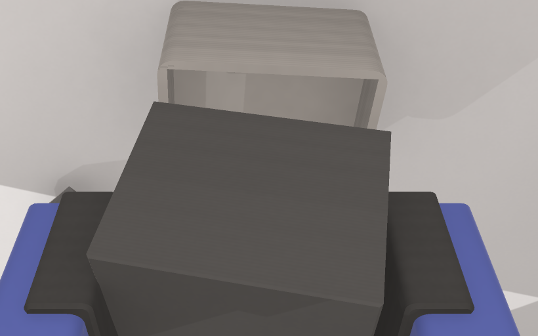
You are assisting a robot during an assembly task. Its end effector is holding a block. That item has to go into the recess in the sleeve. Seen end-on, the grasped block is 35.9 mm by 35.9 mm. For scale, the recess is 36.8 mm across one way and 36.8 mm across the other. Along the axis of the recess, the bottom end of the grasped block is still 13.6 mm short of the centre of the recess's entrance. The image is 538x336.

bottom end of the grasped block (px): [268, 189]
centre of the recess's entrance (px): [265, 153]
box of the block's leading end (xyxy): [154, 99, 391, 261]
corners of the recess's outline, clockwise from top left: [167, 69], [378, 79], [344, 222], [172, 215]
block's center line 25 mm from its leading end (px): [238, 324]
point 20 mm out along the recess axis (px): [267, 232]
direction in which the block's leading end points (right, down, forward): [0.19, -0.72, 0.67]
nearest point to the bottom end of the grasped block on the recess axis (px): [267, 204]
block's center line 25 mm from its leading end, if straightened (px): [272, 315]
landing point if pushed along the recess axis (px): [266, 138]

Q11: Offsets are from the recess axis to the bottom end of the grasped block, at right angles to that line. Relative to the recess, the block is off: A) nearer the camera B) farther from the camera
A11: A

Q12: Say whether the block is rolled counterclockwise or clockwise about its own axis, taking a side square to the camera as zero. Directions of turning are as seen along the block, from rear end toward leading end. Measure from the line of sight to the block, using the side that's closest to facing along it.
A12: counterclockwise

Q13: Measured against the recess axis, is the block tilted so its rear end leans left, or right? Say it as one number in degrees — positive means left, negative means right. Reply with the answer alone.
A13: 11

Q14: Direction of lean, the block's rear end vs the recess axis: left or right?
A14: left

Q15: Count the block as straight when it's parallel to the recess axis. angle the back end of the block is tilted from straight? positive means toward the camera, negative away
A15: -7°

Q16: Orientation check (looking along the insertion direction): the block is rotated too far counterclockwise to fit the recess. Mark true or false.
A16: True

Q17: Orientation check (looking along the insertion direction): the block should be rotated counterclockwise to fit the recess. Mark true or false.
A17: False
